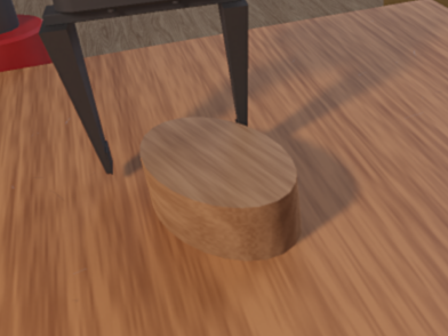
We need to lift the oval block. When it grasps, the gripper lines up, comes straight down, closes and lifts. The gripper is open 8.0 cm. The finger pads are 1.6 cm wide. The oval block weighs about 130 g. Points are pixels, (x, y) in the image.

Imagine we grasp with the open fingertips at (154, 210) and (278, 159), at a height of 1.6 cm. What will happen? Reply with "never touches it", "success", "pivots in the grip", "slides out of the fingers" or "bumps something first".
success
